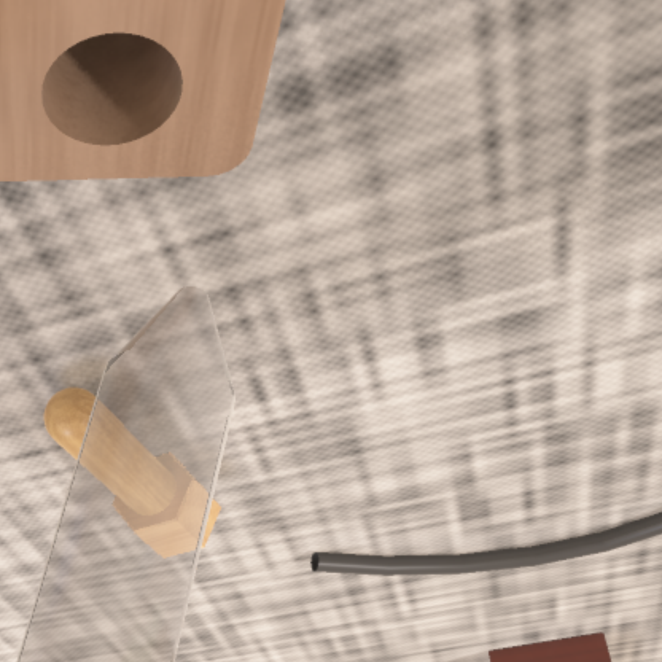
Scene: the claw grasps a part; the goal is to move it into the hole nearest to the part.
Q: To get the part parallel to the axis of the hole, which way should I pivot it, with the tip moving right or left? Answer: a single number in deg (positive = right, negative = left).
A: -17

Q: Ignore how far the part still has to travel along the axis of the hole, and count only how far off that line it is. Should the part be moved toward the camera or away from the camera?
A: toward the camera

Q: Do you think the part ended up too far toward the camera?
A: No
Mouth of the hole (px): (111, 92)
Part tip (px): (192, 297)
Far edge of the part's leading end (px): (193, 307)
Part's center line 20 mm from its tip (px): (153, 445)
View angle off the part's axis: 50 deg
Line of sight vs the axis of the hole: 42 deg
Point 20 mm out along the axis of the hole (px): (122, 219)
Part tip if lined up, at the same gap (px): (128, 283)
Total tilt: 17 deg
